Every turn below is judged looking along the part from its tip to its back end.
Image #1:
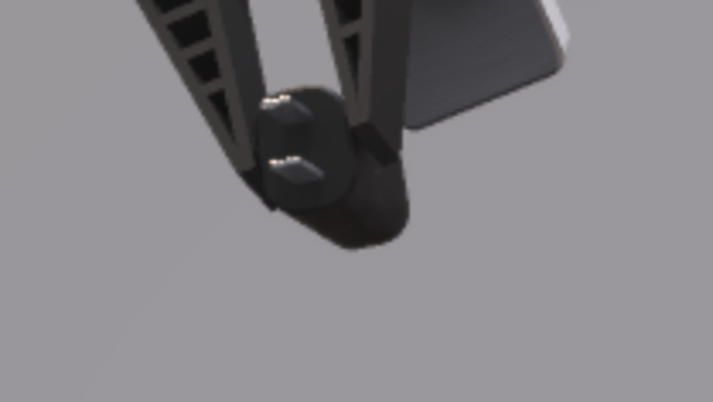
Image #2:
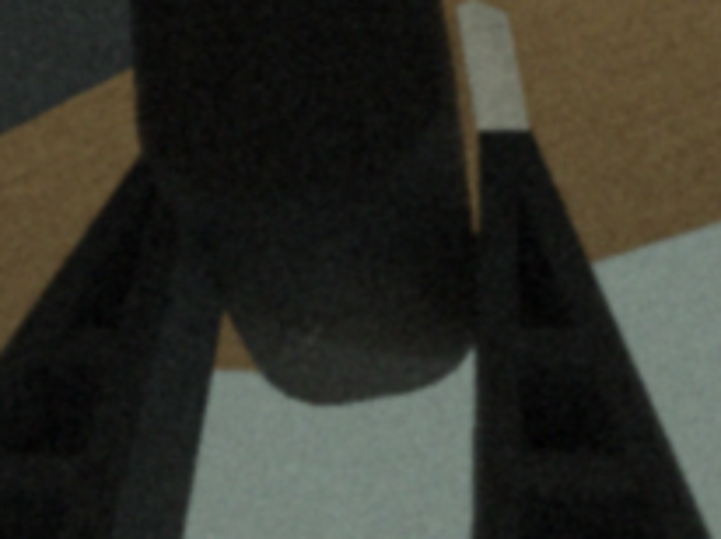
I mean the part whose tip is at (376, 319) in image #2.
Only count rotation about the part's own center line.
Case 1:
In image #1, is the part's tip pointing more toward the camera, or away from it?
Toward
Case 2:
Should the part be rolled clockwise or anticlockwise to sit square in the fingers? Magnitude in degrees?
Anticlockwise, 9 degrees
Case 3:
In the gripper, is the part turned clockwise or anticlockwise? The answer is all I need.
Clockwise
